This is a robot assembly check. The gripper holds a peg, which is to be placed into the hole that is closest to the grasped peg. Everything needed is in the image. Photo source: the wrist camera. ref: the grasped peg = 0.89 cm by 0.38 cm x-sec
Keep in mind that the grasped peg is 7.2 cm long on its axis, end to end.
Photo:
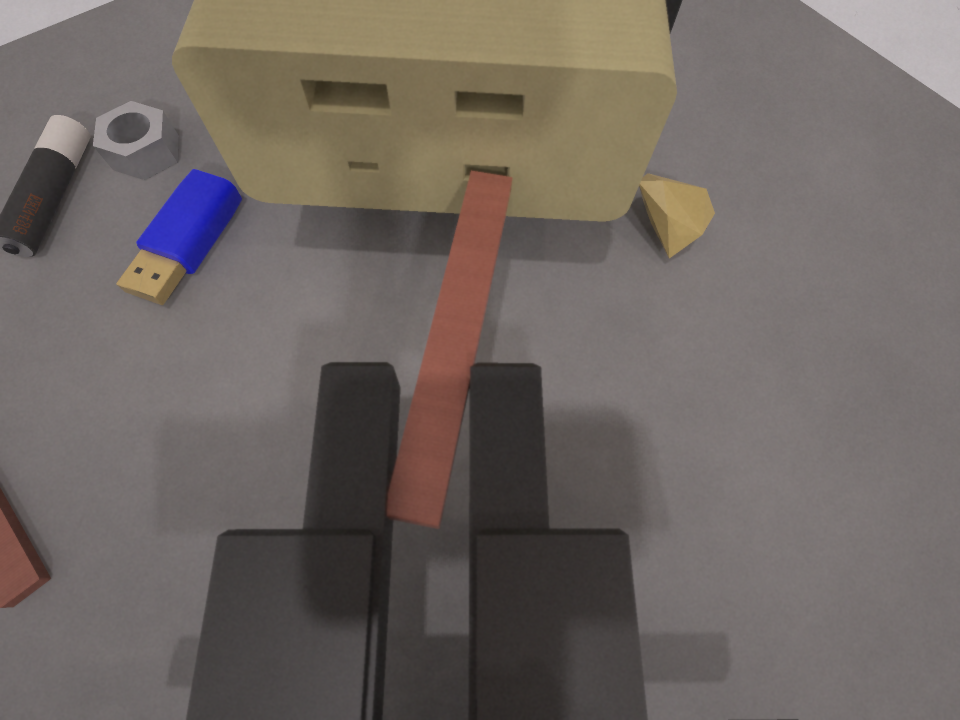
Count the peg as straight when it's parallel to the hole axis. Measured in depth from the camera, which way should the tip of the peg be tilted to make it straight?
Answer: Toward the camera
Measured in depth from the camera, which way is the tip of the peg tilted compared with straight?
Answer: Away from the camera
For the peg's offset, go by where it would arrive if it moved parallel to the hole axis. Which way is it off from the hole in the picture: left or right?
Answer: Right
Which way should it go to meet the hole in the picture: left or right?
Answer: Left
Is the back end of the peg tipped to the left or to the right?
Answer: left
